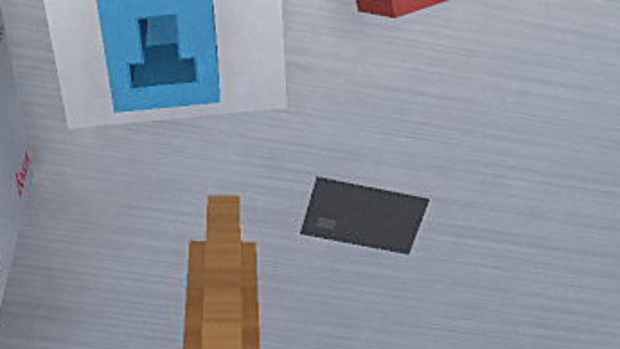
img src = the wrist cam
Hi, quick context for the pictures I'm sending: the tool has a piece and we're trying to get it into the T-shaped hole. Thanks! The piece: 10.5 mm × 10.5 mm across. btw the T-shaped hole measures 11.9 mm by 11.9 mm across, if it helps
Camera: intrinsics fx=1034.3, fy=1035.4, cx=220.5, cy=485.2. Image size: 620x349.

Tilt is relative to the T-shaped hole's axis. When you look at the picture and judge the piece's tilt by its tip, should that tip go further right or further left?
The tip should go further left.
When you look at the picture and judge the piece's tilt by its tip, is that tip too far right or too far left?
The tip is too far right.
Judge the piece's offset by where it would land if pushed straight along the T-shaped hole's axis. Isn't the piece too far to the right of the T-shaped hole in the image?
Yes
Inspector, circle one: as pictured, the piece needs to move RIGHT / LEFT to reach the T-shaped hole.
Left
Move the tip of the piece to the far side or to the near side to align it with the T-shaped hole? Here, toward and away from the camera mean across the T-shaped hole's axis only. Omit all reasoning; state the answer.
Near side
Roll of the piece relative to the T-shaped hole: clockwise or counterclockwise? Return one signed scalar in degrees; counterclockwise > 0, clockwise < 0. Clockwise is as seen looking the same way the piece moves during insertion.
-6.1
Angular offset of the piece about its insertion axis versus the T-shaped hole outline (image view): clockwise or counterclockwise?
clockwise
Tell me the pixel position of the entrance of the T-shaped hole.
(160, 53)
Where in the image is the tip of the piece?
(223, 224)
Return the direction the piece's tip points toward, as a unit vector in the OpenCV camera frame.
[0.01, -0.67, 0.74]
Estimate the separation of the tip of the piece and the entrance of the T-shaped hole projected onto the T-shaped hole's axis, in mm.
45 mm
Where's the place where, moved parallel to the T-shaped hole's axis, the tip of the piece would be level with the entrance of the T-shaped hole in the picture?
(217, 111)
